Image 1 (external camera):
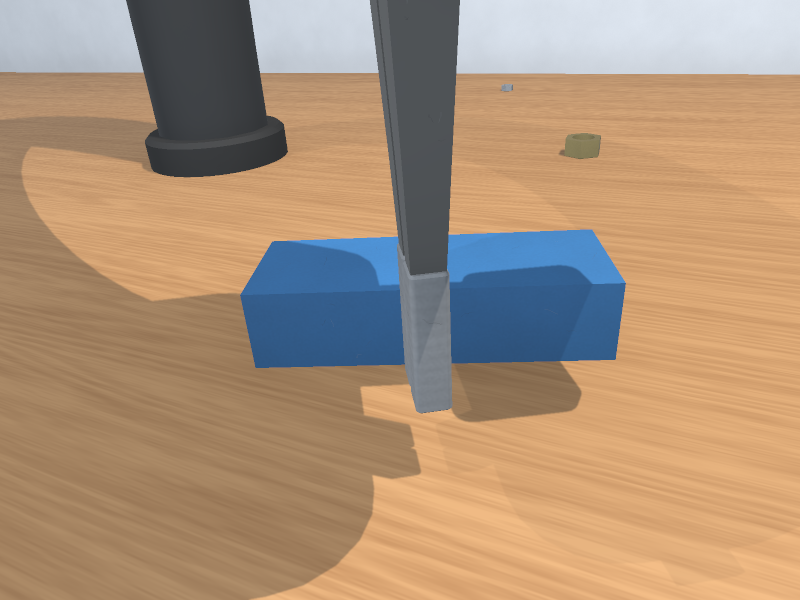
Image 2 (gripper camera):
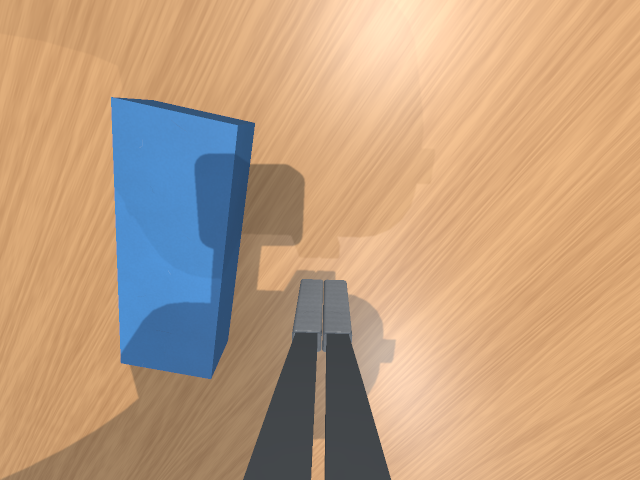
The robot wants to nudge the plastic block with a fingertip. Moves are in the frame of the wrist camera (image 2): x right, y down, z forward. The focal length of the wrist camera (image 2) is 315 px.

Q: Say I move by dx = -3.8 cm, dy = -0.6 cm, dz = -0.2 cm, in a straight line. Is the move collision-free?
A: No

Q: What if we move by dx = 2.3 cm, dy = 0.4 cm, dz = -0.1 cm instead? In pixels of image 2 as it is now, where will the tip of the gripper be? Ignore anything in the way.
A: (383, 299)

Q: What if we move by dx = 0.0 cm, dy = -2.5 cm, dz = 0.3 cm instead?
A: (323, 224)

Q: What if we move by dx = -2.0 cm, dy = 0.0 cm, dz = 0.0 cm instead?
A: (270, 287)

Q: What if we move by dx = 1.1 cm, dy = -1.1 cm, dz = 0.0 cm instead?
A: (351, 259)

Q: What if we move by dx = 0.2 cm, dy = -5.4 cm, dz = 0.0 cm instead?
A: (328, 150)
